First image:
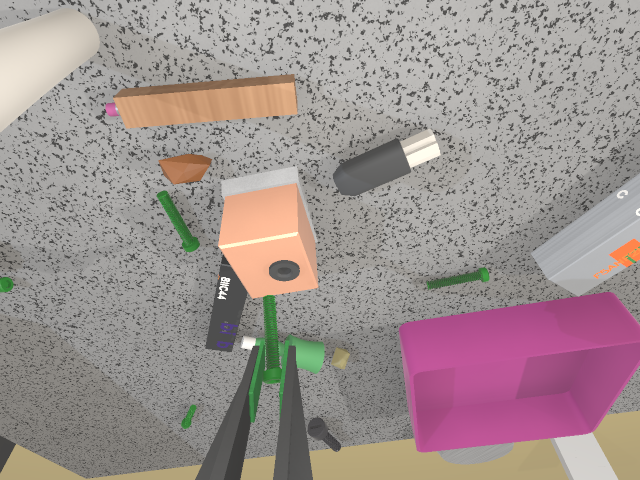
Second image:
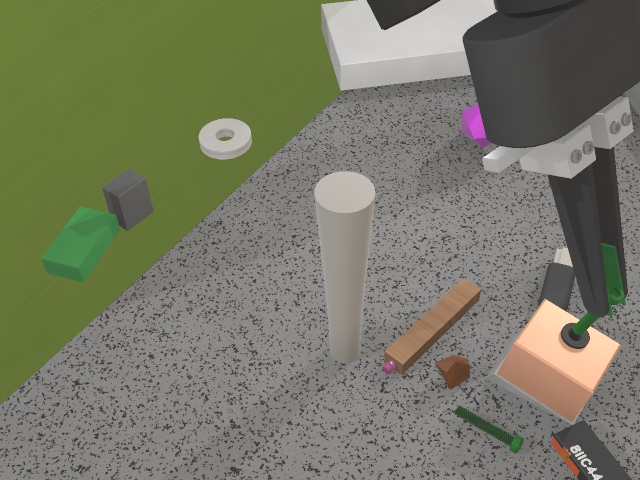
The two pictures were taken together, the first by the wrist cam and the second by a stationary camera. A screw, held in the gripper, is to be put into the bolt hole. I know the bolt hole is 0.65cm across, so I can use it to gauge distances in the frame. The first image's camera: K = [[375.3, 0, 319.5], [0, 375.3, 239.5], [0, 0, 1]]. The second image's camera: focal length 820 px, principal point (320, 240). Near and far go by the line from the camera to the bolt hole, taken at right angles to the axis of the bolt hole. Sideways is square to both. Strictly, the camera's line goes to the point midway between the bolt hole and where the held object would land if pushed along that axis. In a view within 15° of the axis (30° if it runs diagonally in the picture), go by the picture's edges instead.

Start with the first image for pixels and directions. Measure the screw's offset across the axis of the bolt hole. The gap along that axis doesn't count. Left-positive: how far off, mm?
7.1 mm

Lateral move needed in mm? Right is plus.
7.1 mm

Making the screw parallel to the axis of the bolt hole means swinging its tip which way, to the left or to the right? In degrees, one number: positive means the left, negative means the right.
-5

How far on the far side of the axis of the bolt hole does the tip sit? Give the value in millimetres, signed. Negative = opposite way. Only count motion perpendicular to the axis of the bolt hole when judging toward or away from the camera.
1.7

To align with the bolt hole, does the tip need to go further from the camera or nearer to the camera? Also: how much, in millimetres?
1.7 mm nearer

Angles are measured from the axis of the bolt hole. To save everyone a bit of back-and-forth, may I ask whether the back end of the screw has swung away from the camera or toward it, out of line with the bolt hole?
Away

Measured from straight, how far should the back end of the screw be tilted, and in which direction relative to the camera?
7°, toward the camera
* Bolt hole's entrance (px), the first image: (284, 272)
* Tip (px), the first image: (268, 297)
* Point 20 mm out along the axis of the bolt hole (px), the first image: (284, 308)
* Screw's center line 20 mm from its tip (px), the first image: (271, 339)
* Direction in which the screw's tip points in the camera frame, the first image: [-0.13, -0.83, 0.54]
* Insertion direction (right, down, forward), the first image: [-0.06, -0.76, 0.64]
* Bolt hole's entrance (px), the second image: (575, 334)
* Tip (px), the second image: (577, 330)
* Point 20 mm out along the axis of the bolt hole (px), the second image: (589, 314)
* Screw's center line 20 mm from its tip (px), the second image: (597, 311)
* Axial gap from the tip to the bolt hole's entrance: 13.0 mm
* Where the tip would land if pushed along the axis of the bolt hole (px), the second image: (569, 343)
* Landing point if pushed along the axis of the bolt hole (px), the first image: (269, 274)
